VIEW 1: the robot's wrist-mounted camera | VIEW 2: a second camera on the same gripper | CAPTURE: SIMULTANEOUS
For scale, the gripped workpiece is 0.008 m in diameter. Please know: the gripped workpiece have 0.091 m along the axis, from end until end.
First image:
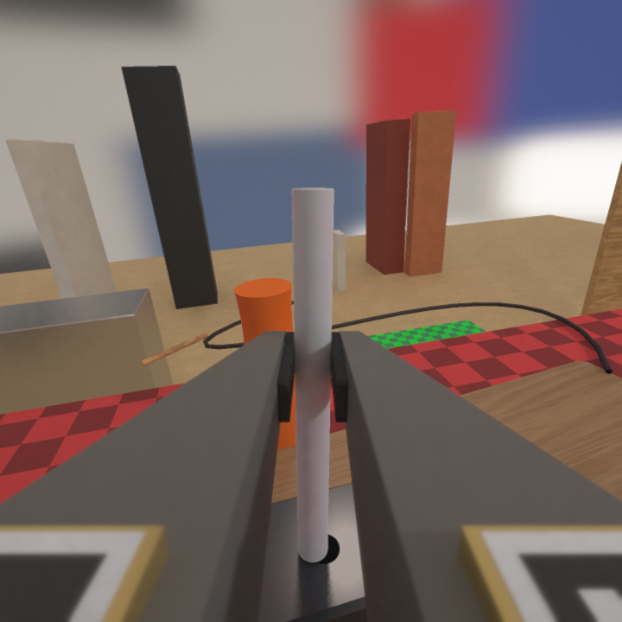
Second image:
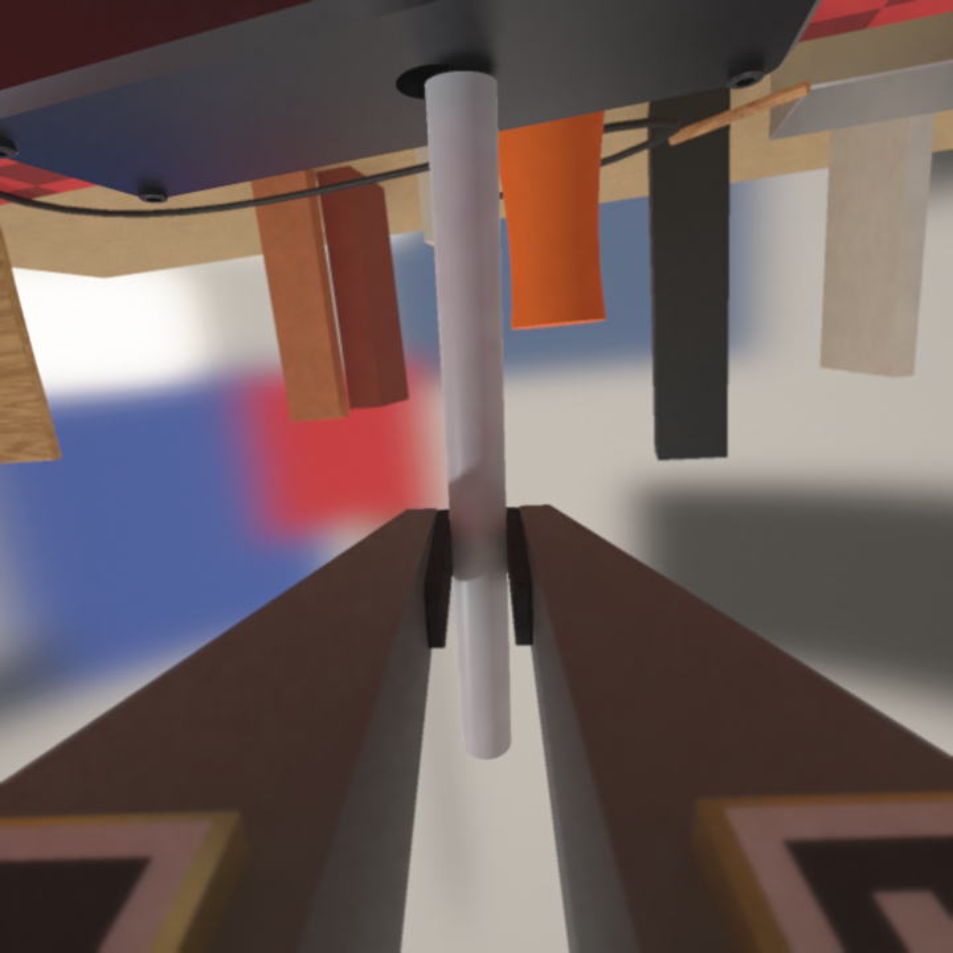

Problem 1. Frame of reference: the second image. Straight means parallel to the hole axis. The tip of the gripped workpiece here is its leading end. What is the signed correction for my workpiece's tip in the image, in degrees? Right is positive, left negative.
-3°
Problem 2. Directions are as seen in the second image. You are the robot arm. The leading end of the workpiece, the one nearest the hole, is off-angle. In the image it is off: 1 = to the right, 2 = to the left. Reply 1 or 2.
1
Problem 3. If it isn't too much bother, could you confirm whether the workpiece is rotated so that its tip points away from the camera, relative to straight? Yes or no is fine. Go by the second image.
No
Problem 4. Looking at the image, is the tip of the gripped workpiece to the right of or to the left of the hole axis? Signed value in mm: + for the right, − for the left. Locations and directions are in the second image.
3
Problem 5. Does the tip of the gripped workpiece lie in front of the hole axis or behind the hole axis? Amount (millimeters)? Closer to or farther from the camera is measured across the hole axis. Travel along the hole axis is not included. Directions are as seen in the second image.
0 mm
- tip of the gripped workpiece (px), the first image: [312, 548]
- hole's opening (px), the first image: [324, 548]
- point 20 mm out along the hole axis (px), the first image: [320, 495]
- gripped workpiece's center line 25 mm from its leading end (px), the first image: [312, 472]
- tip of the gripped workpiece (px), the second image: [461, 84]
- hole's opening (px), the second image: [432, 82]
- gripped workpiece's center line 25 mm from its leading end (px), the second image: [470, 319]
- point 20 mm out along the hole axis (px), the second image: [451, 272]
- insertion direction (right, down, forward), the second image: [-0.09, -0.97, -0.23]
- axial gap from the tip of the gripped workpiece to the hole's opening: 1 mm
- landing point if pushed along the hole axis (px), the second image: [460, 79]
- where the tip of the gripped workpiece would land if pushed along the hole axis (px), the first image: [312, 549]
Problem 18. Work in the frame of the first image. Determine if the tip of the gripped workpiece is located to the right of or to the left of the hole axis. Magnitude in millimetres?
3 mm left
